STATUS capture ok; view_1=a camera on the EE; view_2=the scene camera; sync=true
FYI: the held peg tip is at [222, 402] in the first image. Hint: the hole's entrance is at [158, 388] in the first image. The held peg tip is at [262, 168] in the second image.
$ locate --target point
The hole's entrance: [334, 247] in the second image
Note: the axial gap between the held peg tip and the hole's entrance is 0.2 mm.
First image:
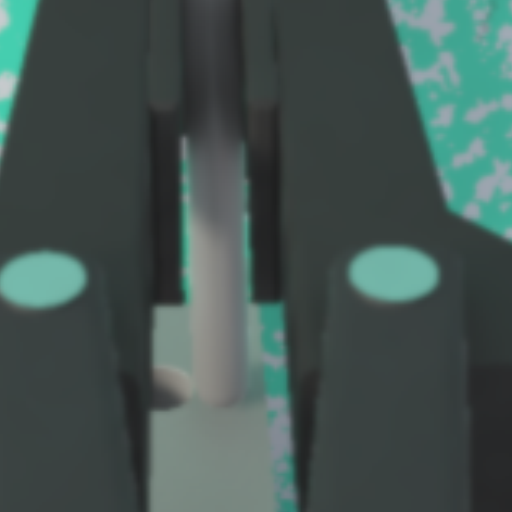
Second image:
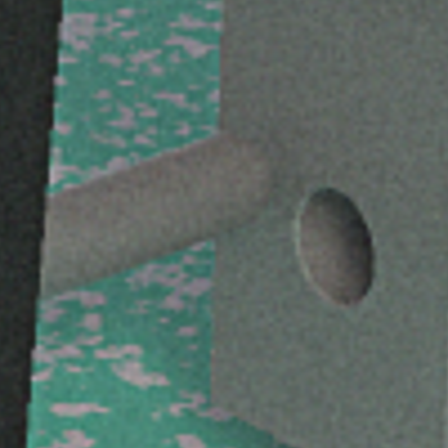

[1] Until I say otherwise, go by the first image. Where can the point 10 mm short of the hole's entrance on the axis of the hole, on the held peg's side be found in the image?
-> [154, 278]
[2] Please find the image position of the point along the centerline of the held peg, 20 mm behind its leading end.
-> [215, 165]
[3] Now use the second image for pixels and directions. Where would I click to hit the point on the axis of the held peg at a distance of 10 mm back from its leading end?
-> [84, 234]
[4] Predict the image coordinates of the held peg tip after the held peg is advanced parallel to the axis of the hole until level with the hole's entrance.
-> [265, 167]
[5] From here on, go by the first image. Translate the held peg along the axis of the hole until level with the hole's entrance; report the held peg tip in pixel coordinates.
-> [222, 404]
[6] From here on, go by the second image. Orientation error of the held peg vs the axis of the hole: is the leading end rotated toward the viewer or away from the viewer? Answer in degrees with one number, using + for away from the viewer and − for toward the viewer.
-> -2
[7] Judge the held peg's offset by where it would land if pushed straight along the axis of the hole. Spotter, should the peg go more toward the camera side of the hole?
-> Yes
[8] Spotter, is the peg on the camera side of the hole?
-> No
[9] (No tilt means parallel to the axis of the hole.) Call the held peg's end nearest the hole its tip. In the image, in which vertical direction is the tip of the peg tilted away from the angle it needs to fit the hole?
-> Up
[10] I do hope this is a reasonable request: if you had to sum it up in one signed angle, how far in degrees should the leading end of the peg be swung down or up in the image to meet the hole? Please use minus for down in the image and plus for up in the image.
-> -4°
